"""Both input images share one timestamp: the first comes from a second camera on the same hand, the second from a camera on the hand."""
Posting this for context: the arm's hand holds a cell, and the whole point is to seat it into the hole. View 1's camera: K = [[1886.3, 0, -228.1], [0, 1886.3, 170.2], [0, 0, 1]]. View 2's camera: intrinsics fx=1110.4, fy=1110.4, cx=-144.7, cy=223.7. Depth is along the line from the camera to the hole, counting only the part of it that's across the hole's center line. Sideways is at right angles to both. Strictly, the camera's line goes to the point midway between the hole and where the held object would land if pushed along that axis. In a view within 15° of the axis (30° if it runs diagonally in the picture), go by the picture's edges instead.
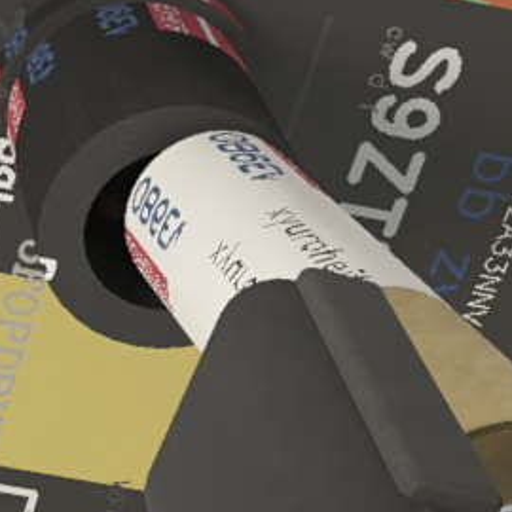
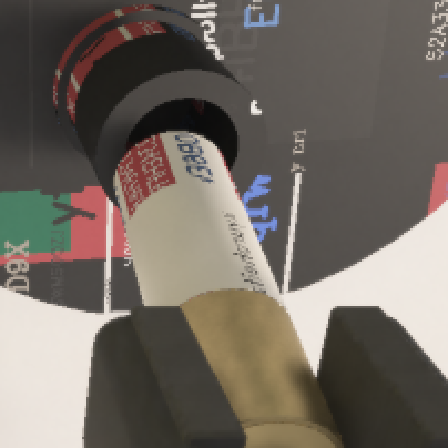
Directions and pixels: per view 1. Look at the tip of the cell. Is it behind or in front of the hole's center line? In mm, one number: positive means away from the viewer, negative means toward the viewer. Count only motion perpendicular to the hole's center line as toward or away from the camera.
-1.4

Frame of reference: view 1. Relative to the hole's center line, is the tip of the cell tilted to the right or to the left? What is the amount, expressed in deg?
7.9° left

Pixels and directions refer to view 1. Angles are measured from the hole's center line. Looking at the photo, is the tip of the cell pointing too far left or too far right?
It's pointing too far left.

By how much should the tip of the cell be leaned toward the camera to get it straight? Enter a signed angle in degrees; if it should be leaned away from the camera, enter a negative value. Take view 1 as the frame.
4.7°

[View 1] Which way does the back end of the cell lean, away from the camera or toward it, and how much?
Toward the camera, 4.7 degrees.
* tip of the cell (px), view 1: (213, 215)
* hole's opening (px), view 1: (175, 231)
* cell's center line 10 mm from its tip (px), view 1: (245, 251)
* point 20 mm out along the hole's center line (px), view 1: (216, 331)
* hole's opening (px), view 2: (181, 151)
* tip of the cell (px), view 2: (169, 177)
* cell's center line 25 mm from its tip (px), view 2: (199, 268)
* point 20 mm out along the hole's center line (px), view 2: (216, 202)
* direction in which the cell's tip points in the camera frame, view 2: [0.05, -0.57, 0.82]
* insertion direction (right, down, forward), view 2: [0.00, -0.44, 0.90]
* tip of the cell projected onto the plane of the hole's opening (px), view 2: (165, 172)
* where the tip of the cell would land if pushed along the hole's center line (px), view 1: (208, 204)

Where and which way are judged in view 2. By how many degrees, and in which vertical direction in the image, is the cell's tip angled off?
8.7° up

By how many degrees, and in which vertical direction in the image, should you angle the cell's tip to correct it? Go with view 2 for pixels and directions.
8.7° down
